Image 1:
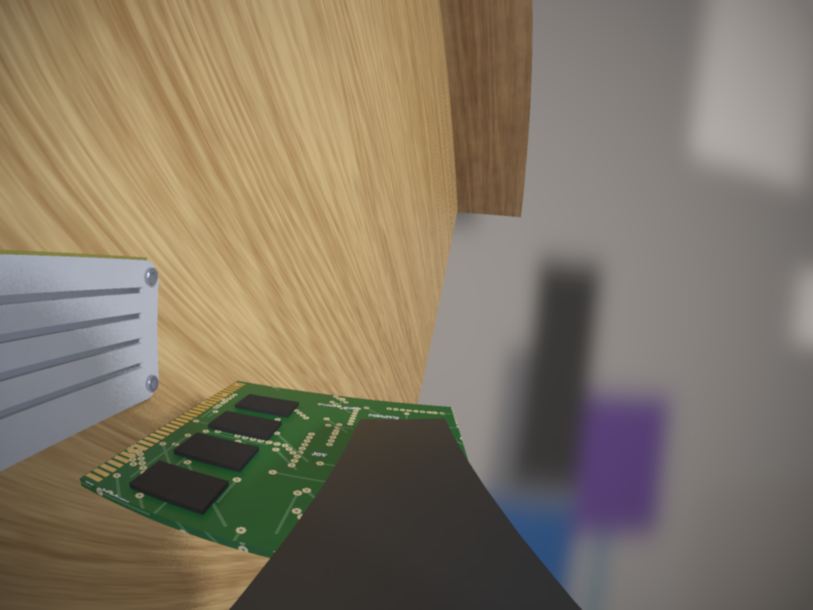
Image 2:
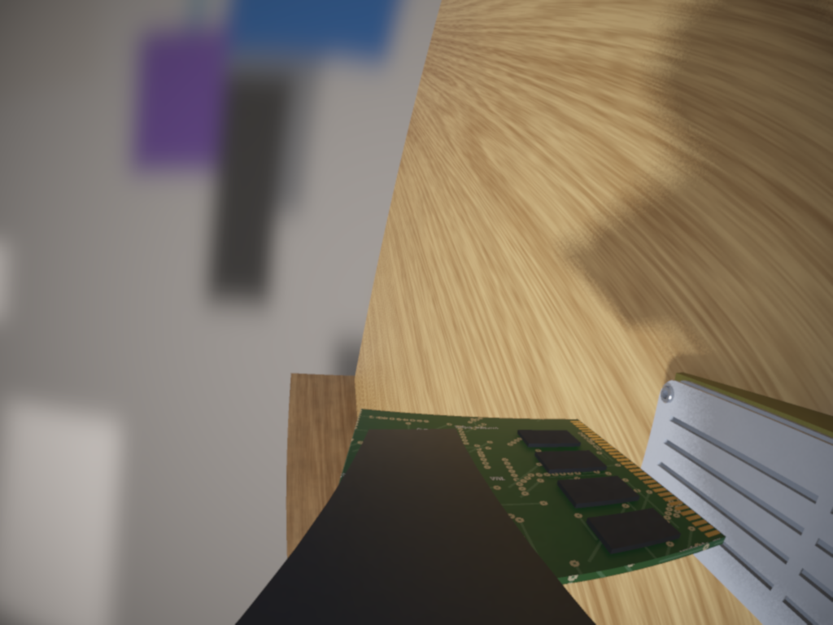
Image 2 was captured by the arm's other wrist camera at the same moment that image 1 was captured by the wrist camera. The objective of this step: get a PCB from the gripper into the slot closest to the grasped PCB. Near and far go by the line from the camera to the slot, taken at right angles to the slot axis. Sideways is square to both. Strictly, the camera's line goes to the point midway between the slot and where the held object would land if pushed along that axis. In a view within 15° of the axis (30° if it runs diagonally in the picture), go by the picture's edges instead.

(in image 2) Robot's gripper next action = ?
It's lined up and straight, so guide it straight in.
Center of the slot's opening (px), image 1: (76, 387)
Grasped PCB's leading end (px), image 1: (177, 419)
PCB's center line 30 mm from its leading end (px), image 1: (294, 444)
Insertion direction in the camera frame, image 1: [-1.00, -0.09, 0.01]
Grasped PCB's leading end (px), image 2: (634, 466)
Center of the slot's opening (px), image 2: (733, 452)
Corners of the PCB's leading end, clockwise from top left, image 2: (579, 420), (722, 532), (719, 540), (578, 424)
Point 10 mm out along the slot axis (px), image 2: (712, 456)
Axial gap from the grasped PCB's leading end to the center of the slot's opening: 39.6 mm
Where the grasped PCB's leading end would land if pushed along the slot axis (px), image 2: (733, 452)
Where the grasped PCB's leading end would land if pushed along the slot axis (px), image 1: (75, 388)
